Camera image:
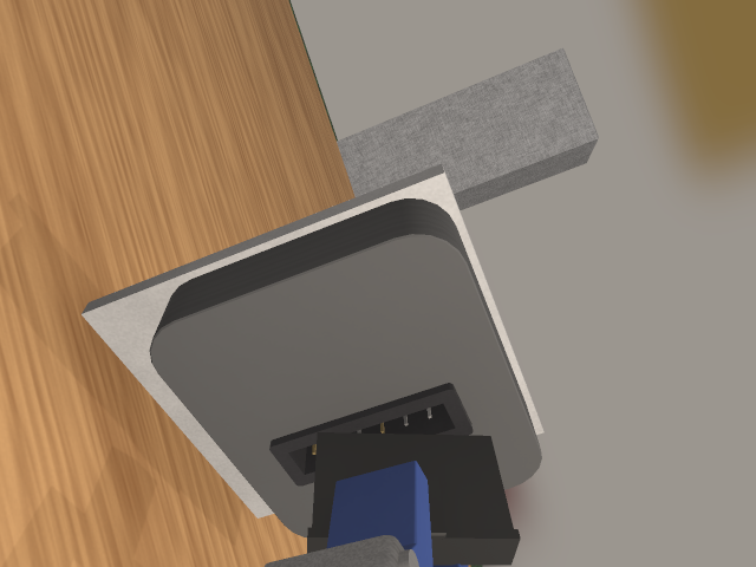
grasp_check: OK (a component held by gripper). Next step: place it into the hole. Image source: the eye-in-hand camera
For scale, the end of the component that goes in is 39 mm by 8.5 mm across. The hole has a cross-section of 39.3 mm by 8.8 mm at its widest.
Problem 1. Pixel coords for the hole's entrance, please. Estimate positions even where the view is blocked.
(371, 440)
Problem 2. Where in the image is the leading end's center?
(403, 445)
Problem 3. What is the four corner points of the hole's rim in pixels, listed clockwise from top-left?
(287, 452), (443, 403), (455, 428), (304, 475)
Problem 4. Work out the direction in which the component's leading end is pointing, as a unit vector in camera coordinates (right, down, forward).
[-0.04, -0.56, 0.83]
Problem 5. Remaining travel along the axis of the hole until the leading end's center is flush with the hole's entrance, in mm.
5 mm
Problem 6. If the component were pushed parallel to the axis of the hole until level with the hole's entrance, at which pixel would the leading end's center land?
(401, 429)
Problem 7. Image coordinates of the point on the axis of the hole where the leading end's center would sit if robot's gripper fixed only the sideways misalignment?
(371, 456)
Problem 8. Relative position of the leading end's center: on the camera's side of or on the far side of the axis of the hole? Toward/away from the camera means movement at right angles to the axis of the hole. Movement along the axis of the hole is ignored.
Camera's side
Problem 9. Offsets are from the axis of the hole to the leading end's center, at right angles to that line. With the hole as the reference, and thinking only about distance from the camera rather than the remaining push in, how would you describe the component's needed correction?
Further from the camera
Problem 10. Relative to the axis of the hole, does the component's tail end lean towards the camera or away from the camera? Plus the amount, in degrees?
Away, 1°
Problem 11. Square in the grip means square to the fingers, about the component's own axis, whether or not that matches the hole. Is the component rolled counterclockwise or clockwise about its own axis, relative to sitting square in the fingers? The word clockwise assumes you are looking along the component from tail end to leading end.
Clockwise
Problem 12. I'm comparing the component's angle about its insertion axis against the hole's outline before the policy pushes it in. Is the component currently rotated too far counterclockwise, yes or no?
No.
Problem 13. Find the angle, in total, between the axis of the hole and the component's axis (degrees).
1°
